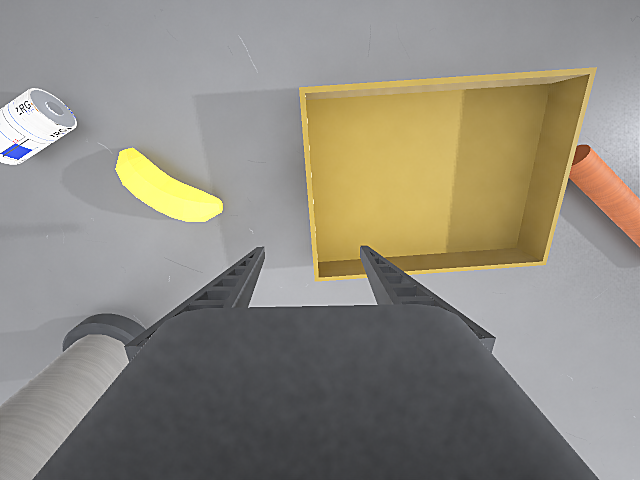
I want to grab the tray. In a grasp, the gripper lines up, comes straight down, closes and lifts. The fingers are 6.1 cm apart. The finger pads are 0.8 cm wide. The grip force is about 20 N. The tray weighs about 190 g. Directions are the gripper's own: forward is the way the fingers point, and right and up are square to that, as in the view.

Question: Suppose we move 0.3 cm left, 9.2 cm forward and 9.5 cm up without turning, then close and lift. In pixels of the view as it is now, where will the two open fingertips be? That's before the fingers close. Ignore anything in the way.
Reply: [270, 105] and [343, 105]

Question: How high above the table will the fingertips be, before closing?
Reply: 0.9 cm

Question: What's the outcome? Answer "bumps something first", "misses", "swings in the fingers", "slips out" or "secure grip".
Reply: secure grip

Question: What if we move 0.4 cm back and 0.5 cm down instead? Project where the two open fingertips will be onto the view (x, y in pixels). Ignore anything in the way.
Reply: [264, 261] and [360, 260]

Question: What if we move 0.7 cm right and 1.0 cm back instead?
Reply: [273, 258] and [373, 256]

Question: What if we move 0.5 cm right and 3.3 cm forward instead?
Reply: [278, 235] and [358, 234]

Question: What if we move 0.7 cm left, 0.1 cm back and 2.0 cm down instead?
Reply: [256, 281] and [348, 280]
